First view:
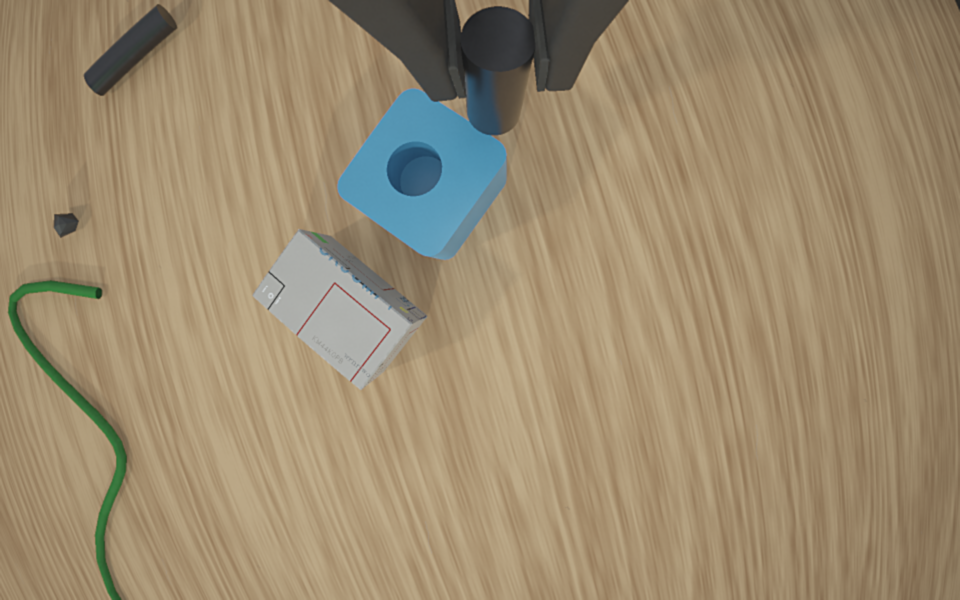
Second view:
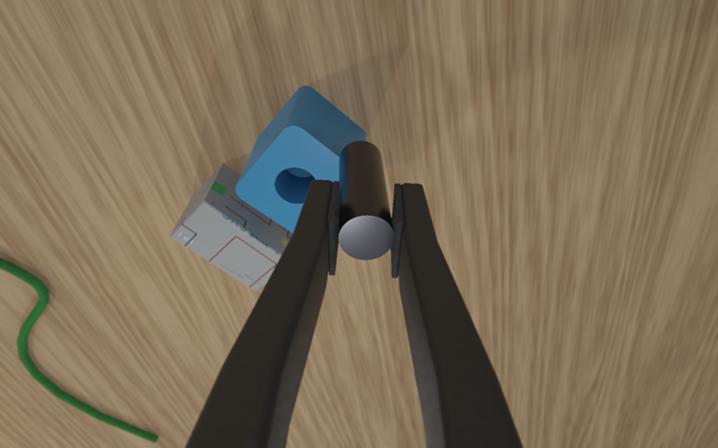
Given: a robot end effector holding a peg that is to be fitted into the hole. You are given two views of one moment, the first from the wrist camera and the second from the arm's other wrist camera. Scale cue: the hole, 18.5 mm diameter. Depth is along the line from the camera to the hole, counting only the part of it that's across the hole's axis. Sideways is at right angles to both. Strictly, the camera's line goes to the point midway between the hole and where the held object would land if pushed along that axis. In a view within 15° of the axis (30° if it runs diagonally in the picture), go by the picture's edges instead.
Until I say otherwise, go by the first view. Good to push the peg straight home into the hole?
Not yet. Swing the peg's back end 2.9 deg left, pivoting on its leading end. Move the peg 30.9 mm left and 7.4 mm toward the camera. Then slide it straight in.
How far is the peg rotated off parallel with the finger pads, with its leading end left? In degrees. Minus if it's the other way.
3.8
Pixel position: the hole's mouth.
x=414, y=168
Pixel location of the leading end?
x=493, y=110
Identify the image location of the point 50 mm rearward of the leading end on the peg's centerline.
x=498, y=43
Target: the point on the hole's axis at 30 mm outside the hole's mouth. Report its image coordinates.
x=395, y=147
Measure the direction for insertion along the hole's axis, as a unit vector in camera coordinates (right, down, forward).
[0.04, -0.04, 1.00]
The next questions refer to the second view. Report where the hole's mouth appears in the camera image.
x=296, y=186
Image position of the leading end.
x=360, y=160
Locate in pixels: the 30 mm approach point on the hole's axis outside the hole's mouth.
x=286, y=227
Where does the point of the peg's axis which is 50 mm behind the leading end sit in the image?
x=366, y=233
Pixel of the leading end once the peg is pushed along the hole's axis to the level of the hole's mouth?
x=360, y=155
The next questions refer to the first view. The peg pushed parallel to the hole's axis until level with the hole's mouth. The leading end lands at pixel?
x=494, y=114
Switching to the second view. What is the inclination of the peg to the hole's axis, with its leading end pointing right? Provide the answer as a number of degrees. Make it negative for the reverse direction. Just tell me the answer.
-2.5
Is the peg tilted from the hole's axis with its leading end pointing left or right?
left
